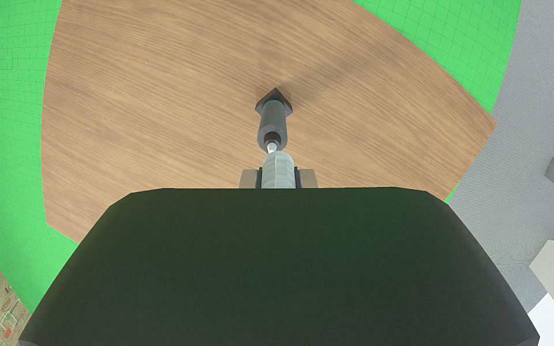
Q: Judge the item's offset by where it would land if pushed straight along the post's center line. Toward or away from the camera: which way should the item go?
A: Away from the camera

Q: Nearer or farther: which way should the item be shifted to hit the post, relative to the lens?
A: Farther

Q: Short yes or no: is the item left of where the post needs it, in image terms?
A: No

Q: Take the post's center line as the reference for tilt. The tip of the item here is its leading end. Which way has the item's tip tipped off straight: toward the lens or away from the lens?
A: Toward the lens, by 5°.
